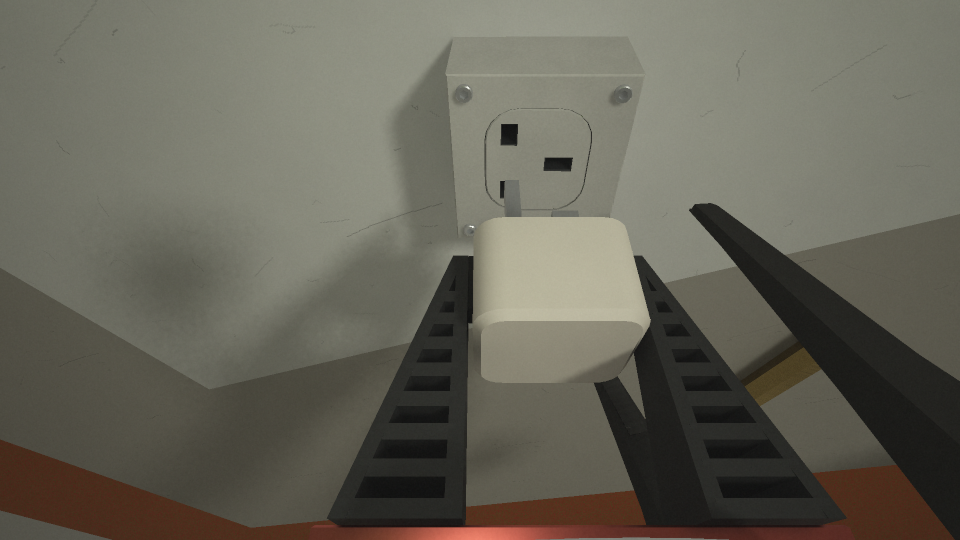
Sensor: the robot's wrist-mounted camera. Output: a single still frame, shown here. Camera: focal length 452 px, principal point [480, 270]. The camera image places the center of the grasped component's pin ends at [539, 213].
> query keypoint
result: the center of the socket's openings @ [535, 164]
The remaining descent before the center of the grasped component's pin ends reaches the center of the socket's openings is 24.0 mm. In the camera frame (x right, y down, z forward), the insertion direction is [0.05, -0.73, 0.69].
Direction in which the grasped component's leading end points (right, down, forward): [0.00, -0.80, 0.61]
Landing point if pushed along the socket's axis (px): [536, 169]
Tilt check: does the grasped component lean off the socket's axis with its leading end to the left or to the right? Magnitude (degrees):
1.7° left
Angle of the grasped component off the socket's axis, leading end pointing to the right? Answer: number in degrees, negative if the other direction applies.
-1.7
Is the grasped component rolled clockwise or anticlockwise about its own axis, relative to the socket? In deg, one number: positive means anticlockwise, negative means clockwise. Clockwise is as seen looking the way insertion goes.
-1.2
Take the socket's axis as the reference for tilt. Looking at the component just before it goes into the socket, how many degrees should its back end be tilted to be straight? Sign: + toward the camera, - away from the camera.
+6.4°
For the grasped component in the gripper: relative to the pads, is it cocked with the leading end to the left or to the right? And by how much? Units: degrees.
0.0°
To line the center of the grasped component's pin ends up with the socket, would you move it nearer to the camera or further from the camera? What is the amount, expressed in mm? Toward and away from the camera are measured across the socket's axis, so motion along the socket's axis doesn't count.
2 mm nearer
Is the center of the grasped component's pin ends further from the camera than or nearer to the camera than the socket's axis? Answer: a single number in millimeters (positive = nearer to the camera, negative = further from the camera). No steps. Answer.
-2
